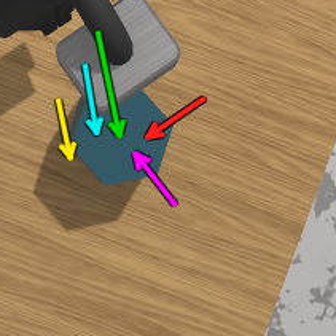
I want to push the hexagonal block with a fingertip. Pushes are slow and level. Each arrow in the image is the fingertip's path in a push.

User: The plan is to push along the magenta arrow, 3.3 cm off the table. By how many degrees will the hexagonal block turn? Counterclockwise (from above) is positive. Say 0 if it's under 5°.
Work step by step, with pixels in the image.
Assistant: The push goes from [174, 203] to [135, 154].
In the image, it goes mostly up.
The center of mass is at [118, 134].
The push's line passes through the center of mass.
Pushing up, through the center of mass, slides it with almost no turn.
Answer: 0
